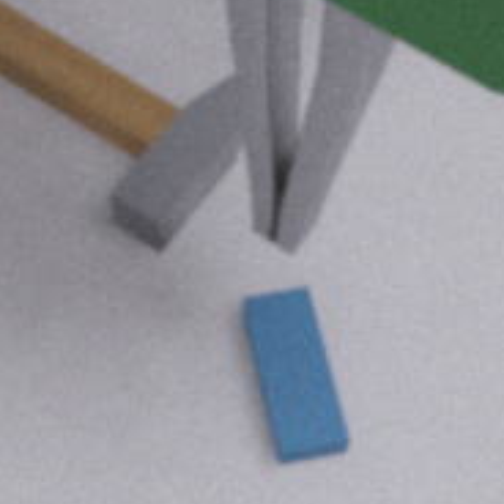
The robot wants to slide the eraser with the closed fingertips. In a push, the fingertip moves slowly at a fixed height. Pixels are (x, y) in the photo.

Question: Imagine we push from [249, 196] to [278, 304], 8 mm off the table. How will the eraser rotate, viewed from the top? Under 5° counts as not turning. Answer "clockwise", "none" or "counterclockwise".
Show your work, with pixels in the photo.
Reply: In the photo, it goes mostly down.
The center of mass is at [293, 374].
The push's line passes through the center of mass.
Pushing down, through the center of mass, slides it with almost no turn.
Answer: none
